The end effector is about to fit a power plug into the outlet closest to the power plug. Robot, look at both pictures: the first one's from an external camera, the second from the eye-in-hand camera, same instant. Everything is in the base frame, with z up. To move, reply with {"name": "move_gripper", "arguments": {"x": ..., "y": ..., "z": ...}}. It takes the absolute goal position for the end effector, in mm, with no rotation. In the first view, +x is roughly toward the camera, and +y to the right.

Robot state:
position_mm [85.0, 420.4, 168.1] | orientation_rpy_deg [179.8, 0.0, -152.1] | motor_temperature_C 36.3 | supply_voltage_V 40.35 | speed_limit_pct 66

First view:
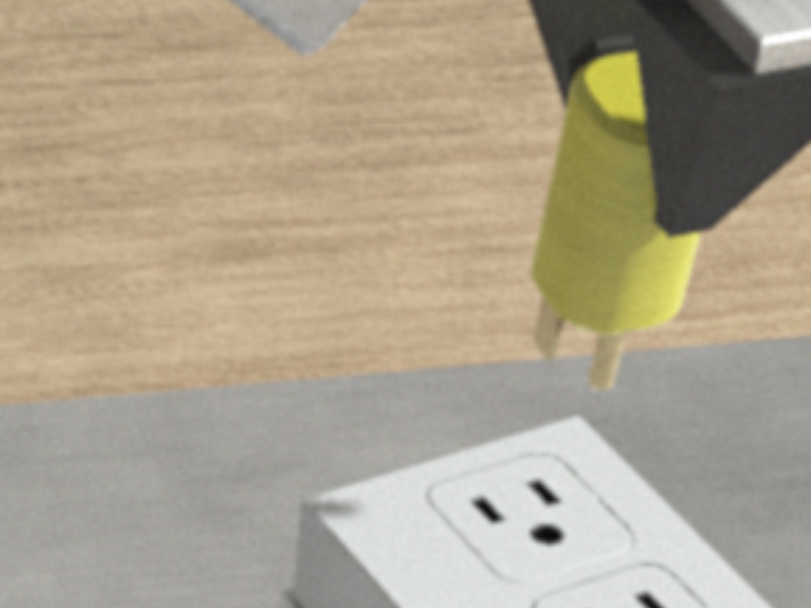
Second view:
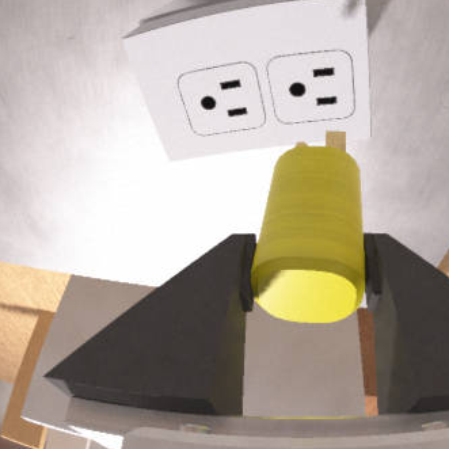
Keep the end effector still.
{"name": "move_gripper", "arguments": {"x": 85.0, "y": 420.4, "z": 168.1}}
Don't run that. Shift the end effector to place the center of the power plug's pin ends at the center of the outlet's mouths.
{"name": "move_gripper", "arguments": {"x": 90.2, "y": 414.2, "z": 135.8}}
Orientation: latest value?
[179.8, 0.0, -152.1]
